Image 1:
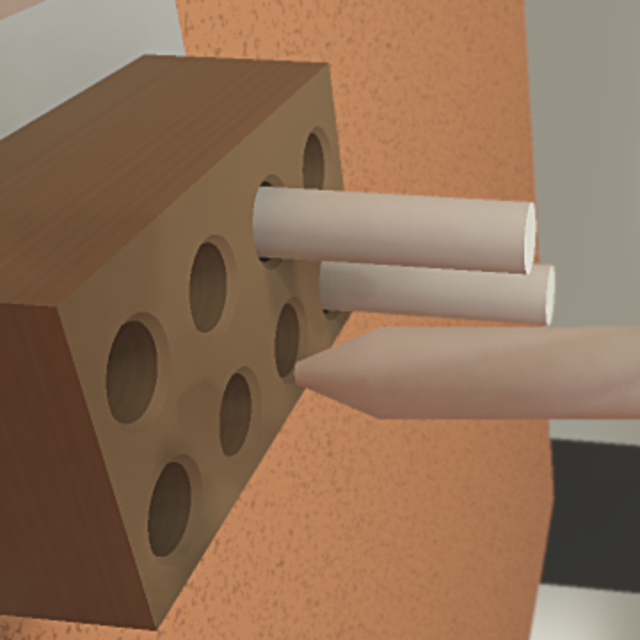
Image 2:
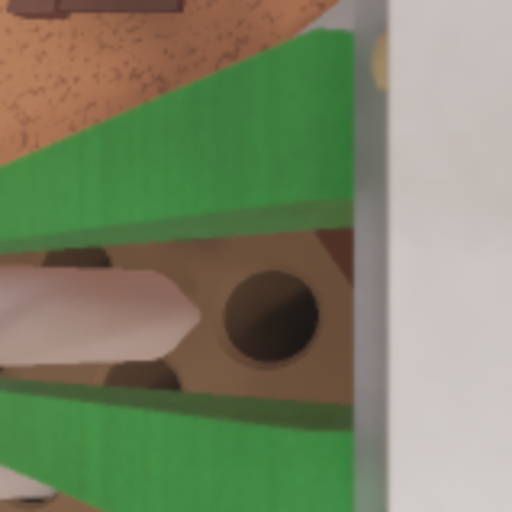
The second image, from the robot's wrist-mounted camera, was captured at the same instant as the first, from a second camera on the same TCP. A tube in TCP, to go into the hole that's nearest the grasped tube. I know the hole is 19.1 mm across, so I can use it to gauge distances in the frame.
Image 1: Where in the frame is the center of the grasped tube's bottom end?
[298, 373]
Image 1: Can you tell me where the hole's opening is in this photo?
[140, 373]
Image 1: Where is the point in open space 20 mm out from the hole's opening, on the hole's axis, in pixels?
[244, 381]
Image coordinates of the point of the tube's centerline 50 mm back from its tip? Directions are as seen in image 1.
[574, 373]
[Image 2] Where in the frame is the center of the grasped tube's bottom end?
[190, 315]
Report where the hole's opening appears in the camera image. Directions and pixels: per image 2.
[265, 315]
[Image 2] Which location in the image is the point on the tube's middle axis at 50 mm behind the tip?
[20, 315]
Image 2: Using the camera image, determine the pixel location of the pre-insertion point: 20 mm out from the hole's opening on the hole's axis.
[216, 308]
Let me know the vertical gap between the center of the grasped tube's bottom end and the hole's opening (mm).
29.9 mm
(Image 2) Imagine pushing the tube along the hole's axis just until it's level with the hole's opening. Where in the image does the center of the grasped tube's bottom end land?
[265, 326]
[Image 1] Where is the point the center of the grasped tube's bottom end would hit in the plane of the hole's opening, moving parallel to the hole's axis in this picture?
[141, 361]
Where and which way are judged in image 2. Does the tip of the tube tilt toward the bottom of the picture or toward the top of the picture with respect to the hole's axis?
up
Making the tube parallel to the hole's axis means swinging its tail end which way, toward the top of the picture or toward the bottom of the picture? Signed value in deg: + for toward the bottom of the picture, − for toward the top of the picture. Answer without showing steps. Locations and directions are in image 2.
-5
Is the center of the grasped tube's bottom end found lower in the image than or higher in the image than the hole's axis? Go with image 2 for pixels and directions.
lower
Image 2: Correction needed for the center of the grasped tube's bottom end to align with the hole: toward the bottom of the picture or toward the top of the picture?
up
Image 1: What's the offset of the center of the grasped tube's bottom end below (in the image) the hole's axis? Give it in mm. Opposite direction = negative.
-2.2
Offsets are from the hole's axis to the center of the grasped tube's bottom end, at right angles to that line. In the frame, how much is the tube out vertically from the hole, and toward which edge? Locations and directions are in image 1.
2.2 mm, toward the top edge
